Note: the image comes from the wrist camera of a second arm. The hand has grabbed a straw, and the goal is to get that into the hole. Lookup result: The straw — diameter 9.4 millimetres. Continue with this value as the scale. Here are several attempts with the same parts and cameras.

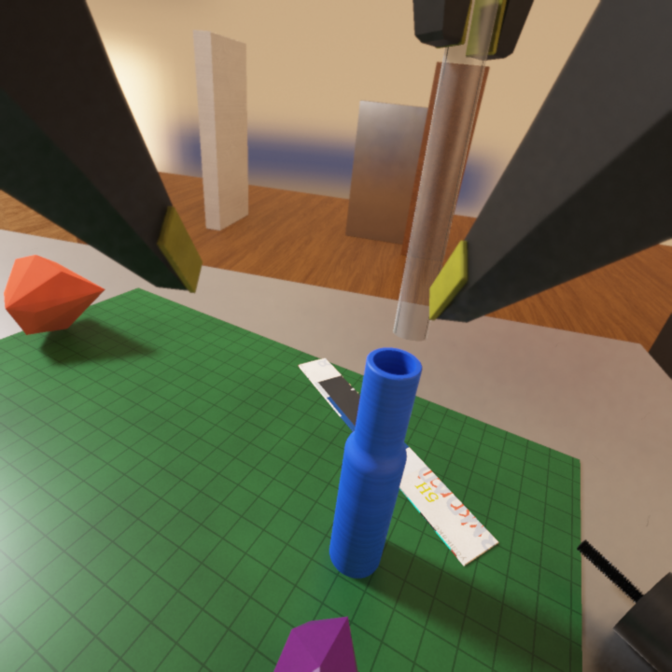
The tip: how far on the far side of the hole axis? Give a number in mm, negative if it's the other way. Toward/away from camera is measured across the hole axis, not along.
-2.3
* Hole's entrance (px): [394, 362]
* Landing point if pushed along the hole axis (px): [402, 368]

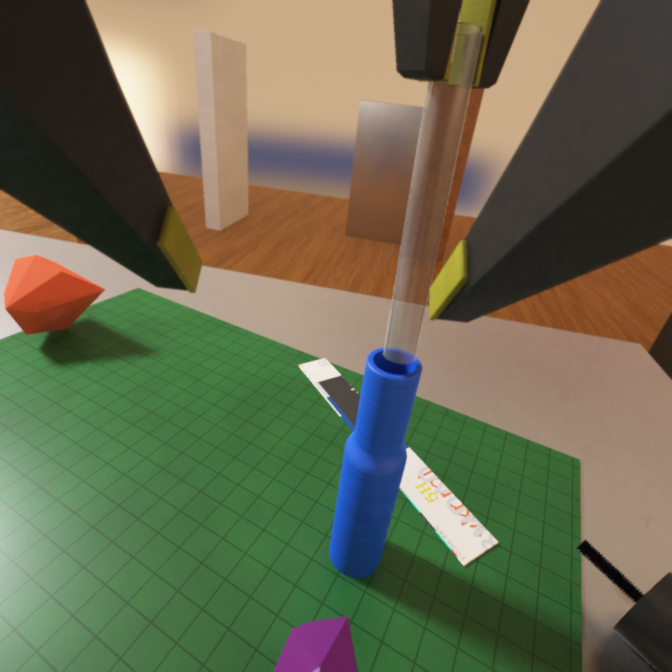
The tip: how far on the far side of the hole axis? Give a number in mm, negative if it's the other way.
-1.8
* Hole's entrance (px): [394, 362]
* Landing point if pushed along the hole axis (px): [397, 366]

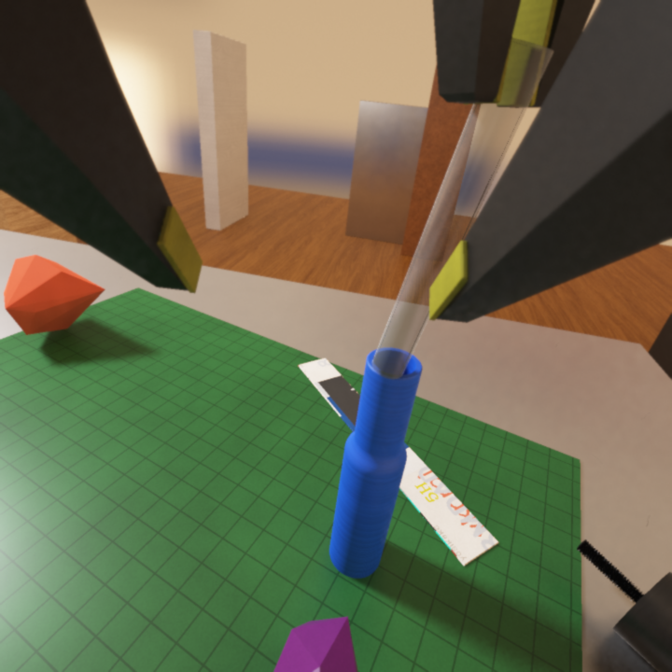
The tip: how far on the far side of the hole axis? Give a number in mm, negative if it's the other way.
-5.1
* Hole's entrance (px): [394, 362]
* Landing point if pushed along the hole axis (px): [387, 370]

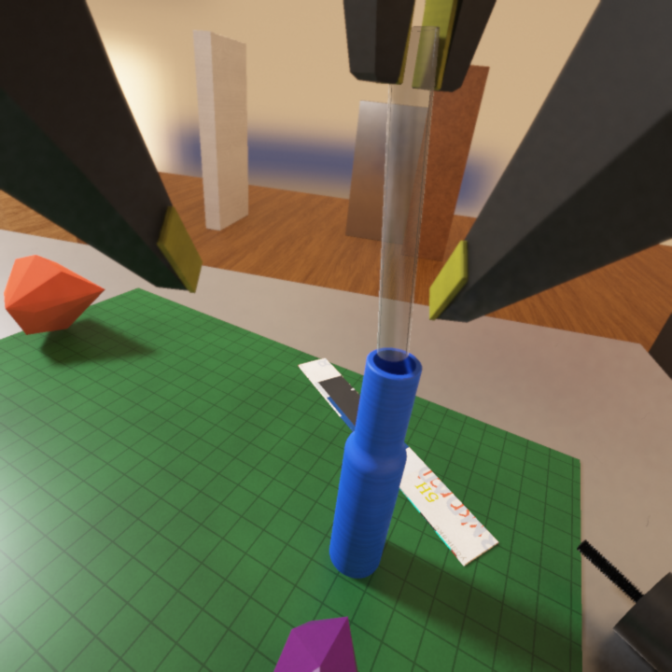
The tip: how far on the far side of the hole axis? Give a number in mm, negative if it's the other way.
1.5
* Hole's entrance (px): [394, 362]
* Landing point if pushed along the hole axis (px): [391, 358]

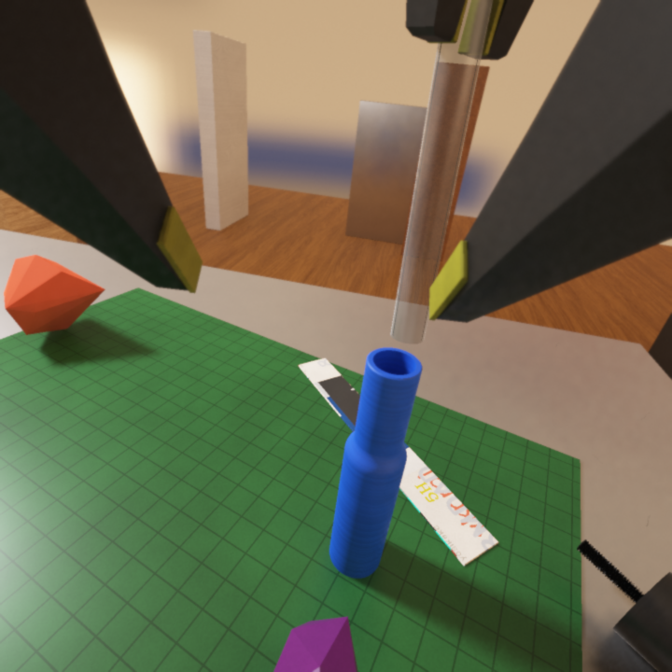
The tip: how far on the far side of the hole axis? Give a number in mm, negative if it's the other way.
-1.3
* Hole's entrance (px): [394, 362]
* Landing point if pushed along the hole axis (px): [400, 365]

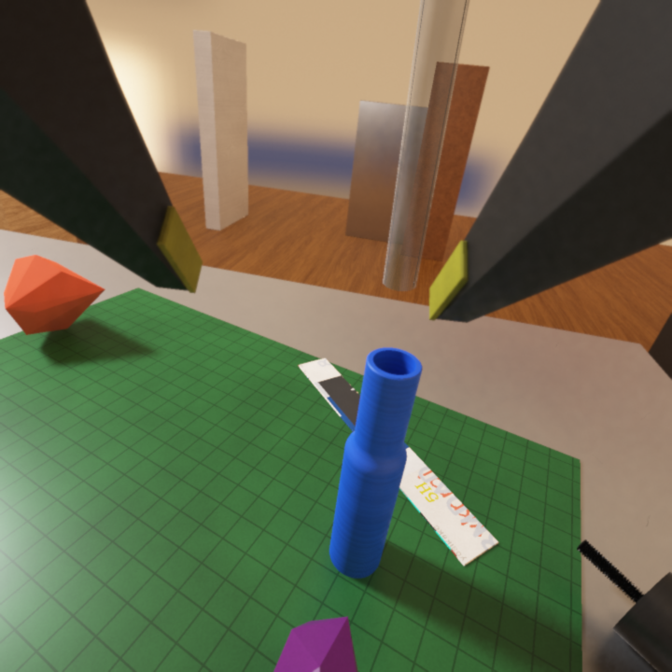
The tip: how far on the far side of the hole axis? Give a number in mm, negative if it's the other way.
6.5
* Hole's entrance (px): [394, 362]
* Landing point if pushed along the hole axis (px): [386, 348]

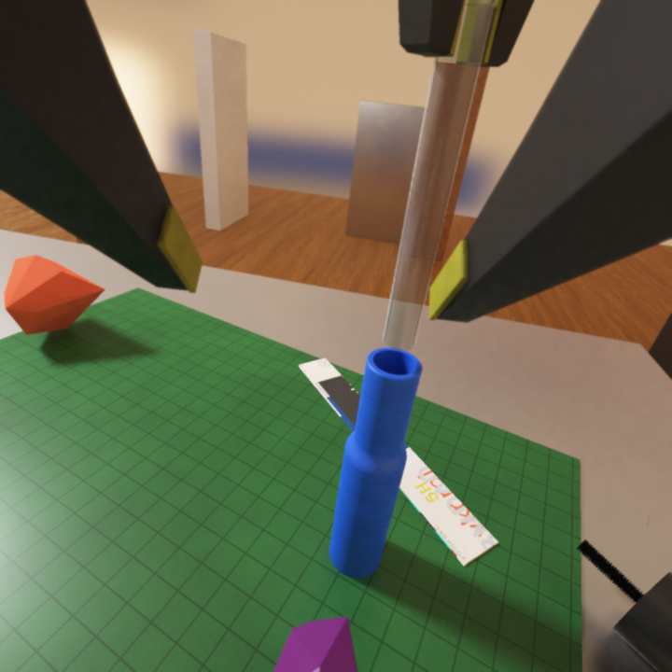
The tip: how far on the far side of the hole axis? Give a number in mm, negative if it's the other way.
0.0
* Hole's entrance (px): [394, 362]
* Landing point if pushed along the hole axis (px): [394, 362]

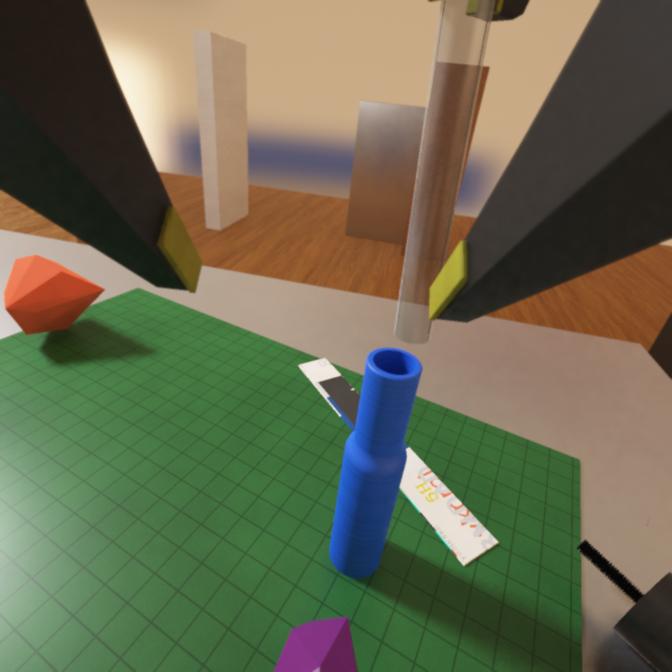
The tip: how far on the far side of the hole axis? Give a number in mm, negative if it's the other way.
-8.8
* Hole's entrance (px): [394, 362]
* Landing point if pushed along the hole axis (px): [401, 381]
